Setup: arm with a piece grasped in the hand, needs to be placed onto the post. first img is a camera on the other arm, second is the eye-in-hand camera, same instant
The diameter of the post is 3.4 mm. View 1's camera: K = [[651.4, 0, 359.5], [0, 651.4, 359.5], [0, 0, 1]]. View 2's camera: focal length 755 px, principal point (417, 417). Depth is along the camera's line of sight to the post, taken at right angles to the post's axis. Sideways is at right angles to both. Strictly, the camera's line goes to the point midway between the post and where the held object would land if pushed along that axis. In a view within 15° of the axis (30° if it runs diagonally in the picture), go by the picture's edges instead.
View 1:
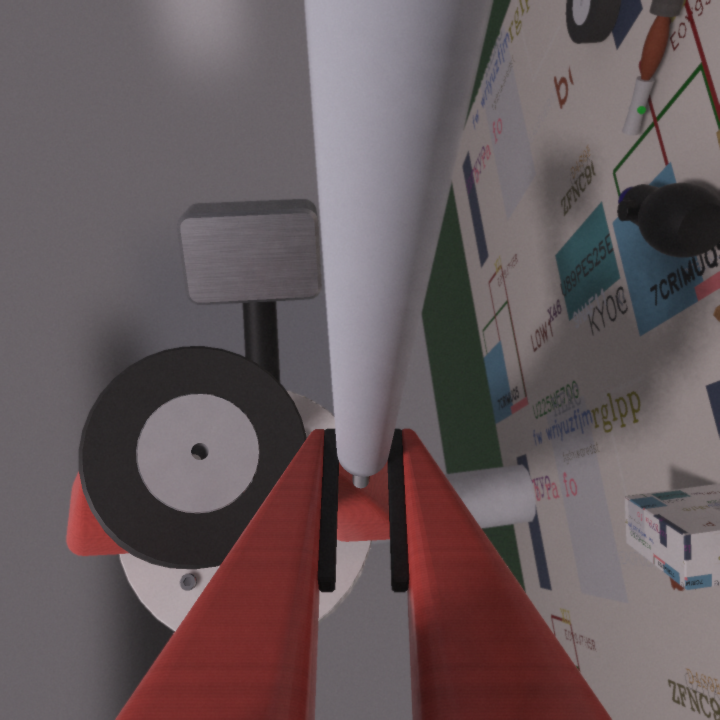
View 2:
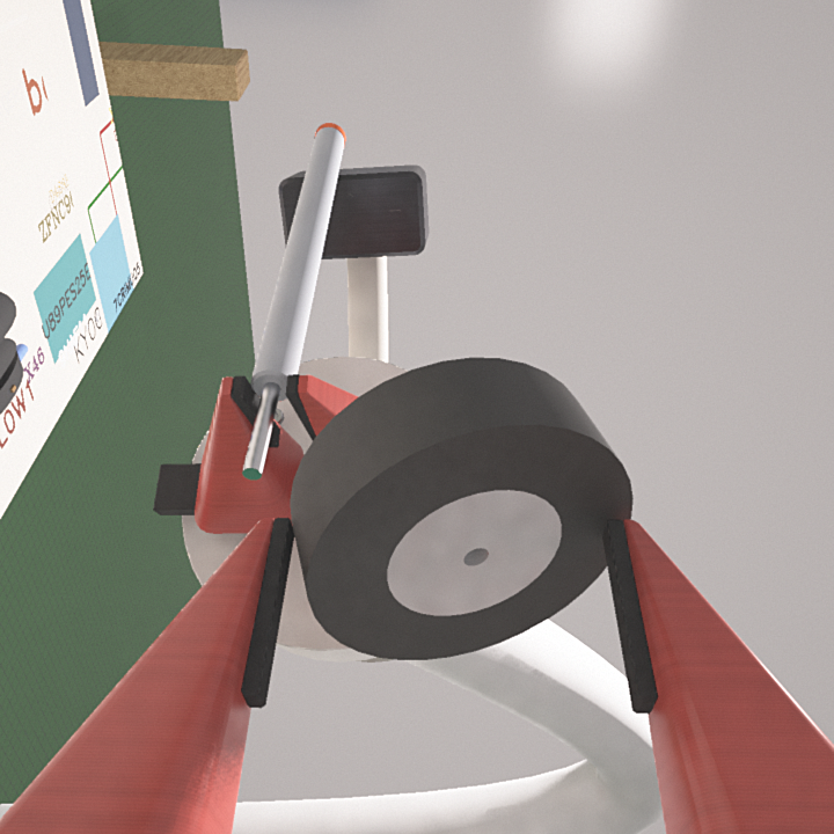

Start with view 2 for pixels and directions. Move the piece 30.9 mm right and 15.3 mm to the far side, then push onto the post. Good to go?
No. That move goes the wrong way. Tilt the piece's tail end 16 deg left and 9 deg to the far side, pivoting on its leading end. Shift the piece 30.9 mm left and 15.3 mm to the far side. Then push it straight on.
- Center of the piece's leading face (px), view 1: (200, 451)
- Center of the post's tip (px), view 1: (360, 479)
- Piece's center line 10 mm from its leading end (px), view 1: (195, 458)
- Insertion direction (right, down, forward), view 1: [0.01, -0.38, -0.93]
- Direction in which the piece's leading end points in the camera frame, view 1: [0.32, -0.29, -0.90]
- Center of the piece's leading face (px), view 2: (443, 482)
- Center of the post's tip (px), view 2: (252, 474)
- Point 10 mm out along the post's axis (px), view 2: (241, 521)
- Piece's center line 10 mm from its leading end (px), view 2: (464, 529)
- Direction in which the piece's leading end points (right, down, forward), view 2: [-0.27, -0.62, 0.74]
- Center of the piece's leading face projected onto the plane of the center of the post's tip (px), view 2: (443, 436)
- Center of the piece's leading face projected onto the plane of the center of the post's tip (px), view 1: (189, 439)
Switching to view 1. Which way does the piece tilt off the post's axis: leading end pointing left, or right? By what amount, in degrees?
14 deg right
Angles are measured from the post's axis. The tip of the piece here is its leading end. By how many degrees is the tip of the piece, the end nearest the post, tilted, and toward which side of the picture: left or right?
14° to the right
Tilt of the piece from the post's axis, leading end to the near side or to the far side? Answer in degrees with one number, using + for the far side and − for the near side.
-12
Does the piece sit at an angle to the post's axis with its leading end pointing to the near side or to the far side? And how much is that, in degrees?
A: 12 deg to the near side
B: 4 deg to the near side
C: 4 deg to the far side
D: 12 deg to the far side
A
